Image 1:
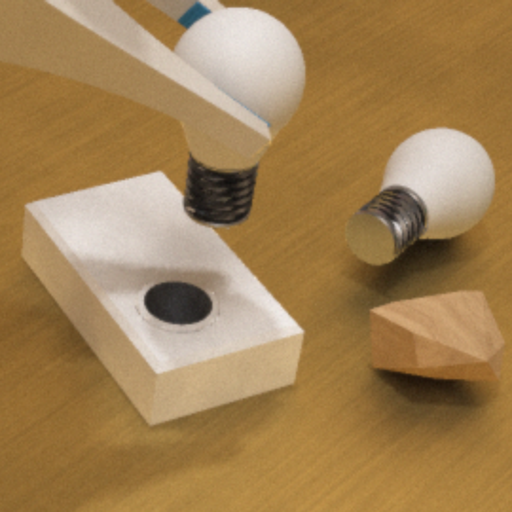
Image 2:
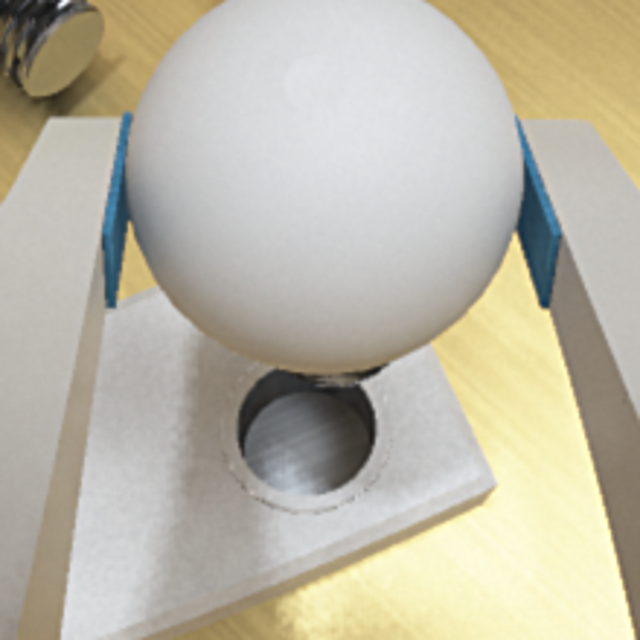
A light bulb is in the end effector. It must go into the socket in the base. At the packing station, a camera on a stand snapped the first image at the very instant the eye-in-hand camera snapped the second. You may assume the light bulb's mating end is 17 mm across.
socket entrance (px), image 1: (178, 302)
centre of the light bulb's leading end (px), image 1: (216, 210)
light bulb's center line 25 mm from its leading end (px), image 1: (229, 120)
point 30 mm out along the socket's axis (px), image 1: (191, 206)
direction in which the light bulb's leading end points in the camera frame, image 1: [-0.05, 0.74, 0.67]
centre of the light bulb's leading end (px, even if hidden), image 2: (335, 312)
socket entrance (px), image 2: (306, 427)
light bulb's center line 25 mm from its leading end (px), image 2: (328, 226)
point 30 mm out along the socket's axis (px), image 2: (303, 368)
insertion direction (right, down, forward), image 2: [0.10, 0.45, 0.89]
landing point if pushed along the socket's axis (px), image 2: (332, 384)
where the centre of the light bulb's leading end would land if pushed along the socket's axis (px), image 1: (201, 311)
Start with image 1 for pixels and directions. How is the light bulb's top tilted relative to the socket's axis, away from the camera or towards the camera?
away
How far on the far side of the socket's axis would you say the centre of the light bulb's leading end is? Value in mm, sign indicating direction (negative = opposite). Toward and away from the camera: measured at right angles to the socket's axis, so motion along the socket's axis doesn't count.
-2
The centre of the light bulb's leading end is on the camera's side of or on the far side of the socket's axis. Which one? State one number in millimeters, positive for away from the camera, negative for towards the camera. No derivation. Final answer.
-2
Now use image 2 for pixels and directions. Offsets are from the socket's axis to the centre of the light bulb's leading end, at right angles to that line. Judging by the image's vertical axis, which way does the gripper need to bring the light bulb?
Down
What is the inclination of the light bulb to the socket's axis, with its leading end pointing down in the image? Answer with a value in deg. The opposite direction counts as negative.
0.4
